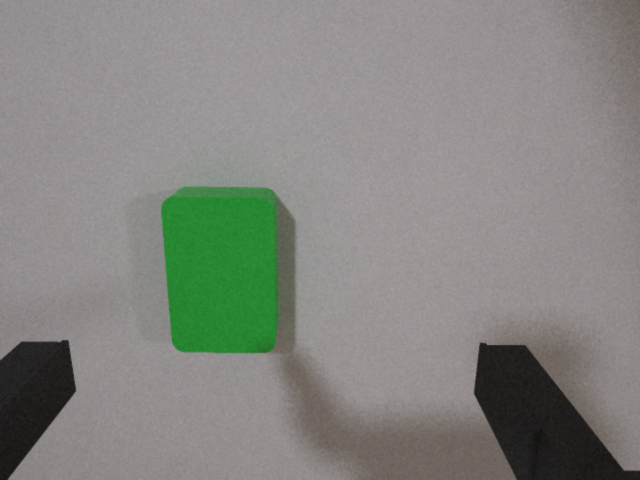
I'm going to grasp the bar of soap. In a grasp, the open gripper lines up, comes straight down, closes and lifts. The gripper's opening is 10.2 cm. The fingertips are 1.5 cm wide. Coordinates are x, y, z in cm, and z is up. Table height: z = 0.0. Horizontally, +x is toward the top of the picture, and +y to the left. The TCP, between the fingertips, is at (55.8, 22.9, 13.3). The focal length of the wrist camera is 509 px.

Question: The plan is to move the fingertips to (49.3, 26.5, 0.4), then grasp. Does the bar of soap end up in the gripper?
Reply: No.

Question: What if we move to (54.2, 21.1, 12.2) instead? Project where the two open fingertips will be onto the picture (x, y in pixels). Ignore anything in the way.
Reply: (164, 393) and (525, 396)

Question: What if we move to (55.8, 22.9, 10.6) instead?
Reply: (116, 317) and (451, 320)

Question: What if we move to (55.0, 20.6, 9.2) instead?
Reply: (202, 320) and (505, 322)

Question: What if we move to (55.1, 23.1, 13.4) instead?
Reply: (67, 394) and (468, 396)

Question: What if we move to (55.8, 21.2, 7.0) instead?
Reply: (197, 274) and (471, 276)
